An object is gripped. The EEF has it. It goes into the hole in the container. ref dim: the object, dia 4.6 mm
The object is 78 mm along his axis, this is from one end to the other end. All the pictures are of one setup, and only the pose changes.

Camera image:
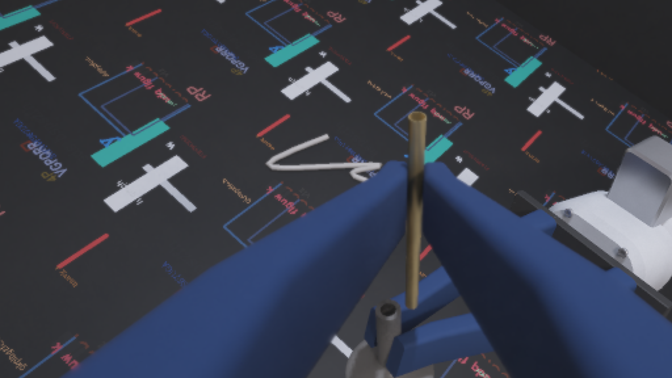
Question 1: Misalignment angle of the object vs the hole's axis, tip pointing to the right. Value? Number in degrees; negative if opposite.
0
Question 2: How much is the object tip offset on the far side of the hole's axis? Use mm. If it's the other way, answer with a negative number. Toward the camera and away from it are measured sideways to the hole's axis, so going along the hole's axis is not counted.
1.9
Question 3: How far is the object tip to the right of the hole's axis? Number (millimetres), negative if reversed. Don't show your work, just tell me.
8.2
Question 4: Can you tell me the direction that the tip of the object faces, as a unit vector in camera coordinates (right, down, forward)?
[-0.03, 0.75, 0.66]
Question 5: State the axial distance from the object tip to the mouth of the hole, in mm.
0.6 mm

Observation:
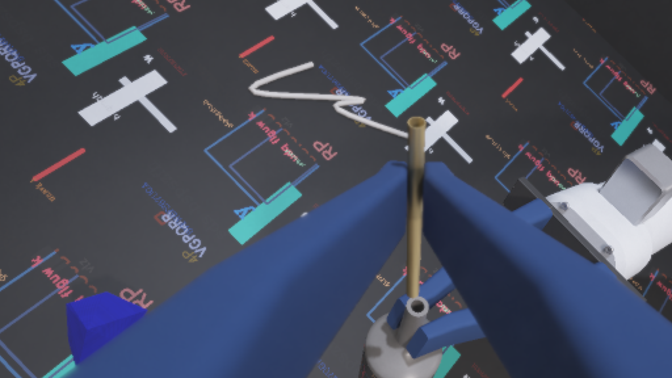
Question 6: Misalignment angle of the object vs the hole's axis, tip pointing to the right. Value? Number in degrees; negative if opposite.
8
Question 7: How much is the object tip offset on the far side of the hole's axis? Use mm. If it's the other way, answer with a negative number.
-6.7
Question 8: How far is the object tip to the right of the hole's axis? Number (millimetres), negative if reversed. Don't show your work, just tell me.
-3.4
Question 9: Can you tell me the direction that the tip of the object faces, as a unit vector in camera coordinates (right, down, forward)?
[-0.02, 0.68, 0.73]
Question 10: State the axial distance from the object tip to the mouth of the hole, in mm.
20.9 mm

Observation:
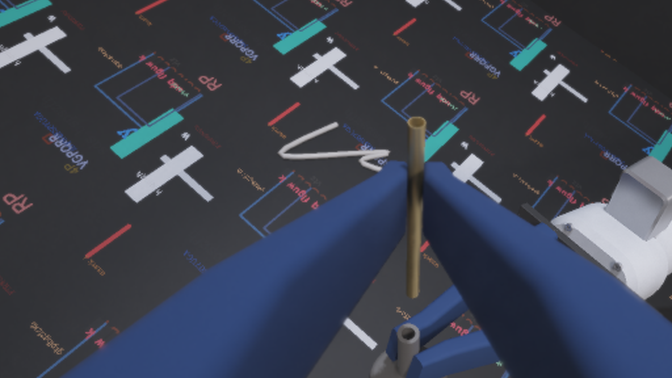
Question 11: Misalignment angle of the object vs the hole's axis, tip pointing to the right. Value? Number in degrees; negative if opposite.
0
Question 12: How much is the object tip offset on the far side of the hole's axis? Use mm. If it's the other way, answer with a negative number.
-0.9
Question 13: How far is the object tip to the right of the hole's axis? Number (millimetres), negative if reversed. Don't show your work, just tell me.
1.5
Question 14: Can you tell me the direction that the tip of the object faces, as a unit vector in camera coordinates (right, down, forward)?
[-0.02, 0.68, 0.73]
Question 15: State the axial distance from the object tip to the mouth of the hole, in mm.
29.8 mm

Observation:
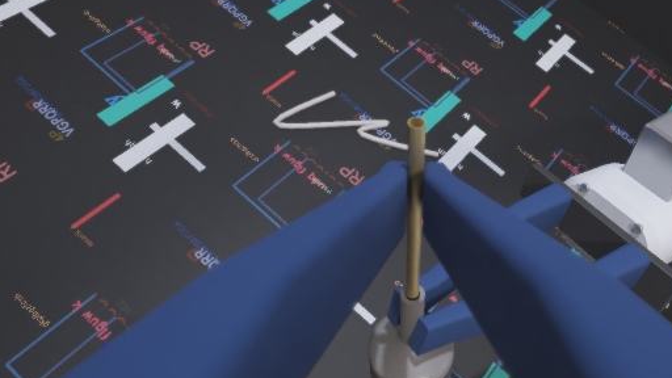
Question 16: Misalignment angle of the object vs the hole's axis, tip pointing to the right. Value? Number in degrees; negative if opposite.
0
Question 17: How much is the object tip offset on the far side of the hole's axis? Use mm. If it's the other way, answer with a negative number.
0.0
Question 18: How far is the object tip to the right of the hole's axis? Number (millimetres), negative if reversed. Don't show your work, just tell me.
0.0
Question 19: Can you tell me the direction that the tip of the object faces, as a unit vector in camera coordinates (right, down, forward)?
[-0.02, 0.68, 0.73]
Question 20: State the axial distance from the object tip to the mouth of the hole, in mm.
0.8 mm

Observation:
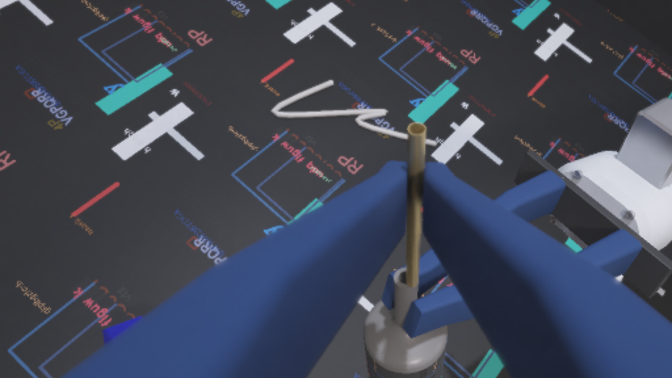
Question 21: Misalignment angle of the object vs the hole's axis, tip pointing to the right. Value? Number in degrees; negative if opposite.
0
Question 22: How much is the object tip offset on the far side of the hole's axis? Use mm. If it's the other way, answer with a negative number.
-2.0
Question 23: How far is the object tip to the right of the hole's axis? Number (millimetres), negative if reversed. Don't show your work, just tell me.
2.3
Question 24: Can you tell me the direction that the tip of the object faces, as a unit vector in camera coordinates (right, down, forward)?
[-0.02, 0.62, 0.79]
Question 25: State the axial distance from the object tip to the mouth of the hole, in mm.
0.3 mm

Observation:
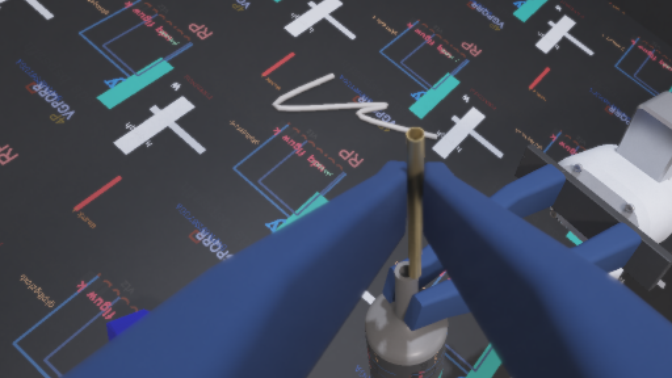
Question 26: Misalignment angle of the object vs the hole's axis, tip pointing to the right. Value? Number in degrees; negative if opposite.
1
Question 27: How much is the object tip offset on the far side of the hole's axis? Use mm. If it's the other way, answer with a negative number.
-1.3
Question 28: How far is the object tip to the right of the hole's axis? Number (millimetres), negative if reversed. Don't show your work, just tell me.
3.1
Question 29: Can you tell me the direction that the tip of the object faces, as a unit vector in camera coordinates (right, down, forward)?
[-0.01, 0.56, 0.83]
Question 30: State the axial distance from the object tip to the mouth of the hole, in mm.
0.4 mm

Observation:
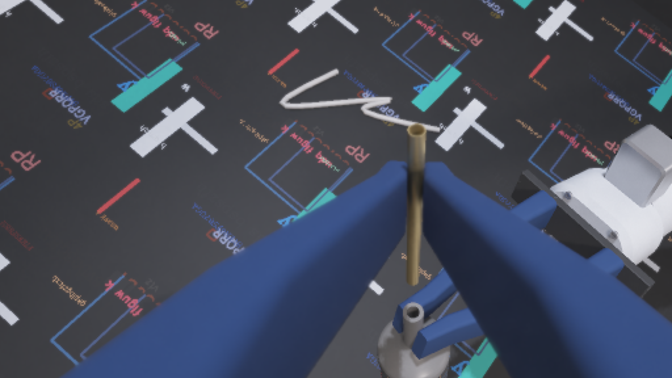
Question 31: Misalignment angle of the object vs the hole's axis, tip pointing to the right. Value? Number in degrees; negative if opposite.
-1
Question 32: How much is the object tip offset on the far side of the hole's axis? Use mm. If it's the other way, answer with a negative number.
-4.2
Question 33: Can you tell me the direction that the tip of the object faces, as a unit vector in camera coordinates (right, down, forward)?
[-0.02, 0.60, 0.80]
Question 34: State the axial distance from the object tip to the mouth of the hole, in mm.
37.0 mm
